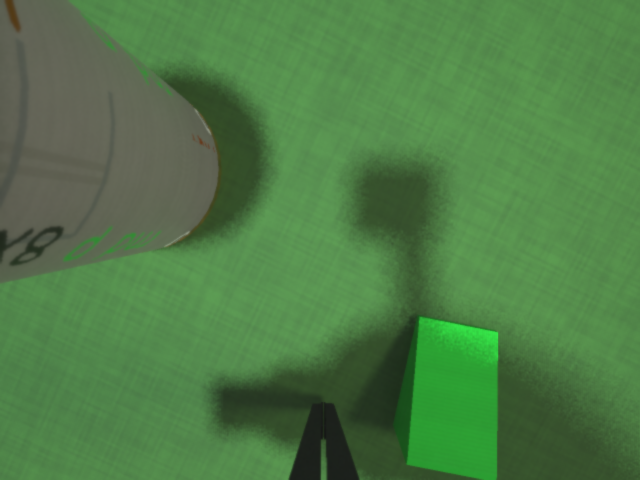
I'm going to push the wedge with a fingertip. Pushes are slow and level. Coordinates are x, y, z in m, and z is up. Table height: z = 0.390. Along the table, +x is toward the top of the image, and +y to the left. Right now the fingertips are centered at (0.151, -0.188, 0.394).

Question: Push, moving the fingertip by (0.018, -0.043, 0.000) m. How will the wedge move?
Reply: It slides, and turns clockwise by about 30° (seen from above).

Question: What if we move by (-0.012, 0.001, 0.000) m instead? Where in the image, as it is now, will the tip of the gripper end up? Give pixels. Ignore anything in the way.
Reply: (319, 436)
